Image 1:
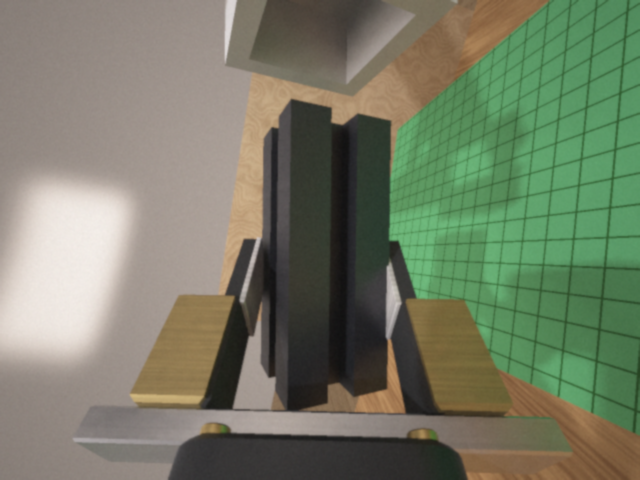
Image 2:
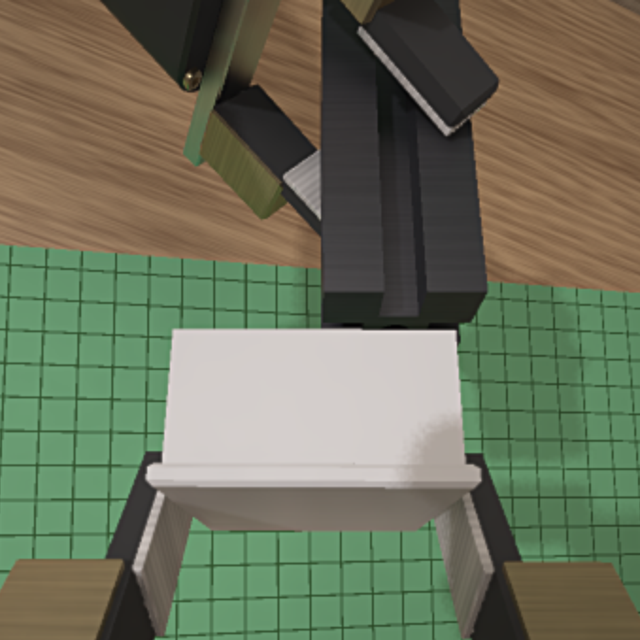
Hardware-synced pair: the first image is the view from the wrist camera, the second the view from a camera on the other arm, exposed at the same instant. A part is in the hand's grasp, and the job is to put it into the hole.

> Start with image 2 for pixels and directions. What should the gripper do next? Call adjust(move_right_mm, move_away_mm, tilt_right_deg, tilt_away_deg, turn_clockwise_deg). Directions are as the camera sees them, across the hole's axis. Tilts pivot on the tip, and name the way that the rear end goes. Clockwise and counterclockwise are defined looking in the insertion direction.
adjust(-16.0, -9.0, 0, 0, 0)
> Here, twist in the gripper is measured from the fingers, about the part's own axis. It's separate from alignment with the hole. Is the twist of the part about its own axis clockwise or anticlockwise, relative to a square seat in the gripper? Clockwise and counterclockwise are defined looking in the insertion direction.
Clockwise
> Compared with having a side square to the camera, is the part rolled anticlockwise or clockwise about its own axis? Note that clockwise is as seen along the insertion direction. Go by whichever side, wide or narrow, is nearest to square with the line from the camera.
Anticlockwise
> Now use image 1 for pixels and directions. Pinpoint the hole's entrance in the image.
(322, 39)
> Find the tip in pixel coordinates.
(321, 130)
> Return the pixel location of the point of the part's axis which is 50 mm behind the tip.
(319, 289)
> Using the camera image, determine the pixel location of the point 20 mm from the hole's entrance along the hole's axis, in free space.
(321, 120)
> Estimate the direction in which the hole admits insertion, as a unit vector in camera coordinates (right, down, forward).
[0.01, -1.00, -0.01]
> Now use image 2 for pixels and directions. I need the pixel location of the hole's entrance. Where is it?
(313, 385)
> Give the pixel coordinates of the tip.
(393, 332)
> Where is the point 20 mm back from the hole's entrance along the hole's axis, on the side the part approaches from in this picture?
(314, 292)
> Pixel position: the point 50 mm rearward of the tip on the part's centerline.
(385, 140)
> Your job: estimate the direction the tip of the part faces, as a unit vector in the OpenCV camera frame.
[0.00, 0.96, -0.27]
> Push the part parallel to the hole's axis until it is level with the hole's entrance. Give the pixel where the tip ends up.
(396, 401)
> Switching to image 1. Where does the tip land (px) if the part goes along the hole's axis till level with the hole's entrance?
(322, 81)
